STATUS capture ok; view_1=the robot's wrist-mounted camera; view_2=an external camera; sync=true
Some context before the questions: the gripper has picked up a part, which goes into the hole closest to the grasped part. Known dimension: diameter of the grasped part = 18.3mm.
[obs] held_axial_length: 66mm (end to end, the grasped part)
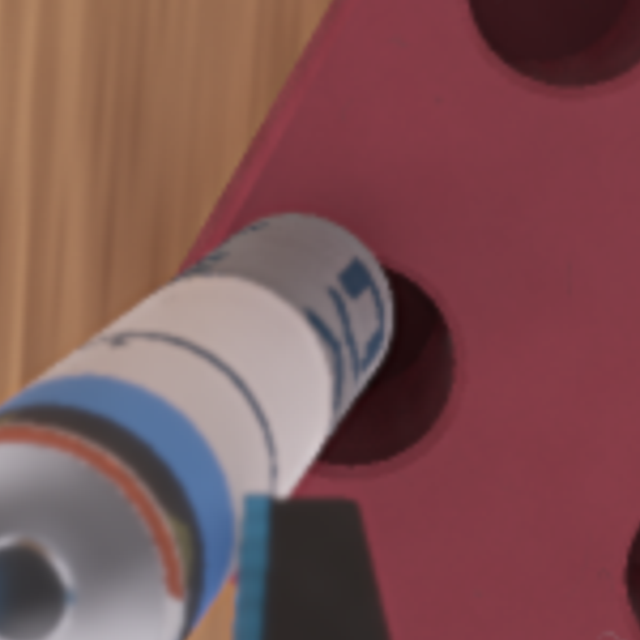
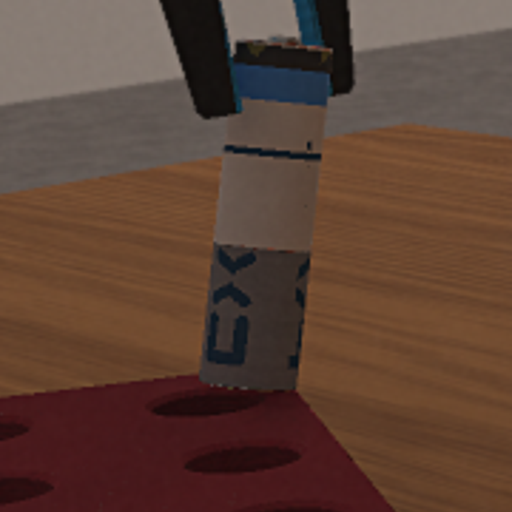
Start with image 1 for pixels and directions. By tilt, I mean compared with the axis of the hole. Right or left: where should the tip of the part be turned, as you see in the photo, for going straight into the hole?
left
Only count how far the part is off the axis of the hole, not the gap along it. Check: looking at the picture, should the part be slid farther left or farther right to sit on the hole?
Farther right
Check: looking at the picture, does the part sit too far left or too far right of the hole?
Too far left
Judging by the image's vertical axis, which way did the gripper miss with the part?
Up
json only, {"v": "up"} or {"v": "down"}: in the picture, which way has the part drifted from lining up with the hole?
{"v": "up"}
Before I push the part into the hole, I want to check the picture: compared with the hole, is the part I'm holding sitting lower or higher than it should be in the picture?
higher
